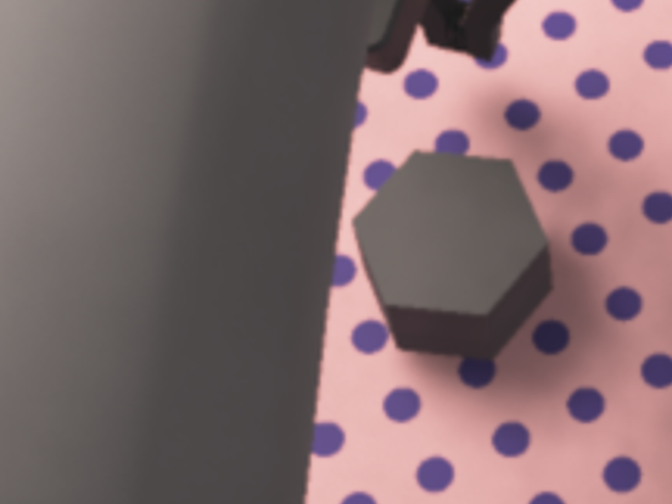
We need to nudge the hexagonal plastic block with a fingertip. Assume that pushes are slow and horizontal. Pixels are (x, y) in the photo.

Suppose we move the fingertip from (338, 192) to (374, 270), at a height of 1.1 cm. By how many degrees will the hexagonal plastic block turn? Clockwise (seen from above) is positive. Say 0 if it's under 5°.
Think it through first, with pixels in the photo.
In the photo, it goes mostly down.
The center of mass is at (453, 255). Projected to the push's height, it's at (455, 263).
The push's line passes left of the center of mass.
Pushing down, left of the center of mass, turns it counterclockwise.
Answer: -30
